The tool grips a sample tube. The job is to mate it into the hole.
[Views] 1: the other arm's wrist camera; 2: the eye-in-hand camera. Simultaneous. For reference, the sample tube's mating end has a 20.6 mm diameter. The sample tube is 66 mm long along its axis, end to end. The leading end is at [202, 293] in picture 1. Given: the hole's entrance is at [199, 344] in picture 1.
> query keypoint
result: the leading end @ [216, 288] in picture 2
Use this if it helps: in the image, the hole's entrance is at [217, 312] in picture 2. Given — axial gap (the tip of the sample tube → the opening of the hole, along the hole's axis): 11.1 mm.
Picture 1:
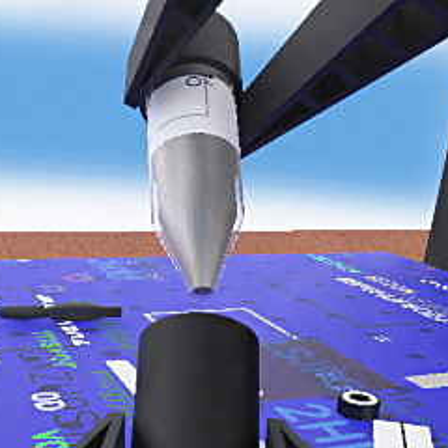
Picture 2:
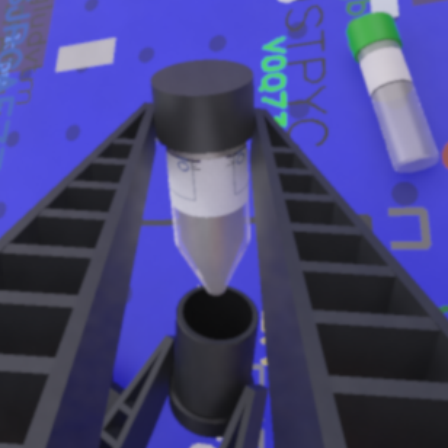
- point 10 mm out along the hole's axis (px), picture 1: [200, 303]
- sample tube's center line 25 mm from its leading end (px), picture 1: [196, 194]
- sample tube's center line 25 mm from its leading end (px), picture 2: [211, 217]
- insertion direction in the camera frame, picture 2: [-0.04, 0.91, 0.42]
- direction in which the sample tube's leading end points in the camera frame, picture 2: [0.07, 0.91, 0.42]
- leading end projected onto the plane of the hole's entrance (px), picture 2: [213, 316]
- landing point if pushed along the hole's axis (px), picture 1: [200, 338]
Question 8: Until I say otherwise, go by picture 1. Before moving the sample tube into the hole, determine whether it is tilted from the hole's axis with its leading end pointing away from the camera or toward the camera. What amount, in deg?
4° away
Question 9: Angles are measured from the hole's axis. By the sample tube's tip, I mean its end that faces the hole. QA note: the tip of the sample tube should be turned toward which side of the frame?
Left
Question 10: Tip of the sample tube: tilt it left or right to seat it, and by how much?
Left by 5°
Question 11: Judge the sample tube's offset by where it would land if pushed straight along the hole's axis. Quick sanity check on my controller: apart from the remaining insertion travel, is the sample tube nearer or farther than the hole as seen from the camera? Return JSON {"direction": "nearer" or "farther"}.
{"direction": "nearer"}
